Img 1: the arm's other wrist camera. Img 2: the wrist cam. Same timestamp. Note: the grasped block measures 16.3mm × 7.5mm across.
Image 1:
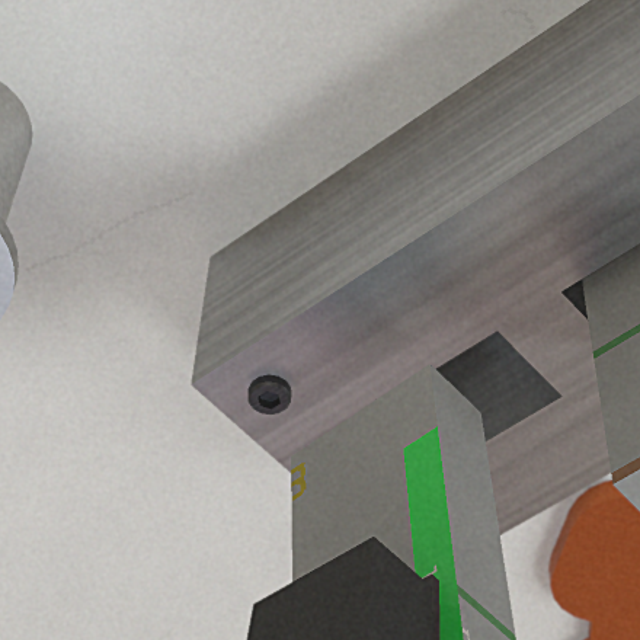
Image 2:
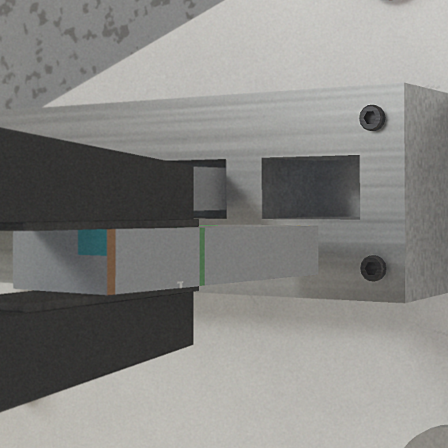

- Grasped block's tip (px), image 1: (385, 434)
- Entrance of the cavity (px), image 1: (451, 411)
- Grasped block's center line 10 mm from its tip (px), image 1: (391, 512)
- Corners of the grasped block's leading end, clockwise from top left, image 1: (290, 456), (429, 363), (480, 412), (343, 502)
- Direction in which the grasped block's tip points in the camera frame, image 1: [-0.07, -0.50, 0.86]
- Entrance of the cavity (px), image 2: (309, 187)
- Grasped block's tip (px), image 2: (275, 248)
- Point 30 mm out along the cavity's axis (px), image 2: (199, 186)
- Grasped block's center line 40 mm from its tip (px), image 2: (79, 259)
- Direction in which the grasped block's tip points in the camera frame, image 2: [0.51, 0.00, 0.86]
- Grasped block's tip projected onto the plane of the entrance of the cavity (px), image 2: (312, 245)
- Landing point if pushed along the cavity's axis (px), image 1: (386, 354)
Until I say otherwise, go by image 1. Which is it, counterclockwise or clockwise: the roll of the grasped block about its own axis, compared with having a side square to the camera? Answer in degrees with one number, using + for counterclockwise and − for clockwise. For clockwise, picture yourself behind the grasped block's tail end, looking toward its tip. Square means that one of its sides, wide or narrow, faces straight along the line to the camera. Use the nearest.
35
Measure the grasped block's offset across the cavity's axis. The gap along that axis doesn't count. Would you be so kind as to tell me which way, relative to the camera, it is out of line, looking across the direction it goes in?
Toward the camera
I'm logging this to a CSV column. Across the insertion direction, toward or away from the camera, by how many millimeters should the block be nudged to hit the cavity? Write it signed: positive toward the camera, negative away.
-7.4
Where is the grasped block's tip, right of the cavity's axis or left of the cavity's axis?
Left
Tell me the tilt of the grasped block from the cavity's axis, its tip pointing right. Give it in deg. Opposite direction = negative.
-3
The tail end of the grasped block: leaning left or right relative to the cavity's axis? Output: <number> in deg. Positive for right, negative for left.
3
